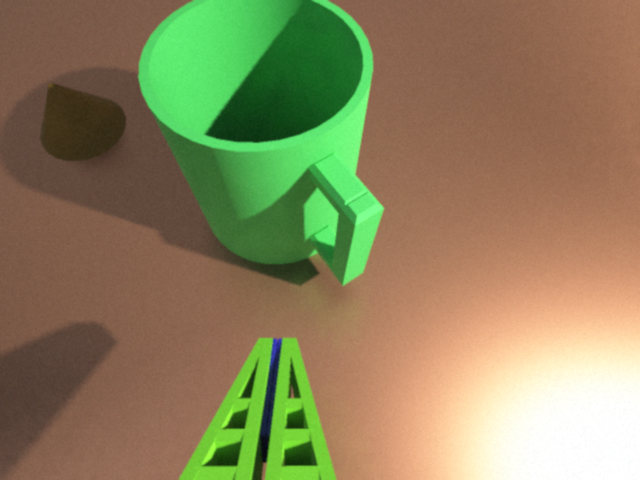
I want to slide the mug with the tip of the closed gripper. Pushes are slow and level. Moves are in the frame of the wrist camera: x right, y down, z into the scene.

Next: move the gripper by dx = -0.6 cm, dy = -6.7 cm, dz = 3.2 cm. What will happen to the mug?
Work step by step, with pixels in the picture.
The push goes from [278, 351] to [271, 145].
In the picture, it goes mostly up.
The center of mass is at [278, 161]. Projected to the push's height, it's at [270, 102].
The push's line passes through the center of mass.
Pushing up, through the center of mass, slides it with almost no turn.
Answer: It slides along with almost no turn.

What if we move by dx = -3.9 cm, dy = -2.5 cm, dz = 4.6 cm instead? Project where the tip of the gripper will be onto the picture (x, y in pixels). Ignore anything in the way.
[194, 257]

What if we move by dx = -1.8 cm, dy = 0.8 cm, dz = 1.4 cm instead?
[227, 362]

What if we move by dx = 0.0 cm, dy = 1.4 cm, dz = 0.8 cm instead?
[281, 389]

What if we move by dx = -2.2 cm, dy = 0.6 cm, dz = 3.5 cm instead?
[230, 341]

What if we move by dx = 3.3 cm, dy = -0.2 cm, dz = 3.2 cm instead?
[375, 322]

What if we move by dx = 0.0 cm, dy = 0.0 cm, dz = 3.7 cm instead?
[288, 323]

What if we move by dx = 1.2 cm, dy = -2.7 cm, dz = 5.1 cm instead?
[320, 252]

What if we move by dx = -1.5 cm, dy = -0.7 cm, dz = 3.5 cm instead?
[248, 307]
